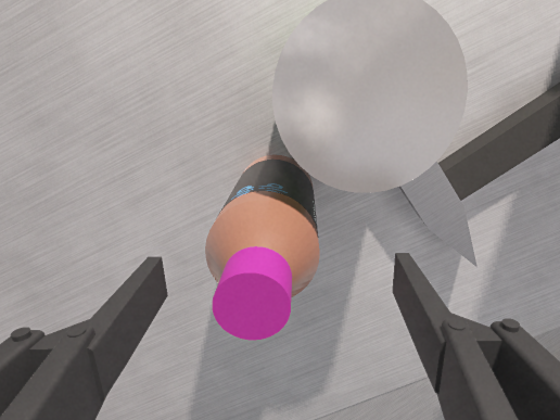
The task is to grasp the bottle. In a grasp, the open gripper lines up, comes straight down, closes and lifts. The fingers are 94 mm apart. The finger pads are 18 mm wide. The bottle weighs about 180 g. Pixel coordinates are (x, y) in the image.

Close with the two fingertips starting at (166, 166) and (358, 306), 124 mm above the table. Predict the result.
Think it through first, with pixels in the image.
Way in: clear.
The fingers overlap it by 22 mm from their tips.
They meet a corner or a slope.
That's too steep for friction to hold.
Answer: It slips out as the fingers close.
